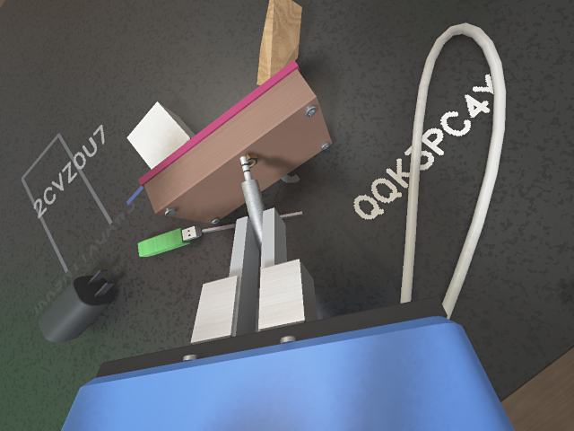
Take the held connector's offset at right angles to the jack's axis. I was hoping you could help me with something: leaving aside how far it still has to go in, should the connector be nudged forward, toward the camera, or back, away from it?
back
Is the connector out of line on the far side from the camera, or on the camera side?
On the camera side, 9.5 mm.
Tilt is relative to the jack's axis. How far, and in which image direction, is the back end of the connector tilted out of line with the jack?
13.9° to the left
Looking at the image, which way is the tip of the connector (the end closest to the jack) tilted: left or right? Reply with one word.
right
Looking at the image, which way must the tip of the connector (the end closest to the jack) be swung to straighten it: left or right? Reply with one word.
left
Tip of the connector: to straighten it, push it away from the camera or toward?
Away
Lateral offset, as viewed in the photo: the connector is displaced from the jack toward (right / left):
Left
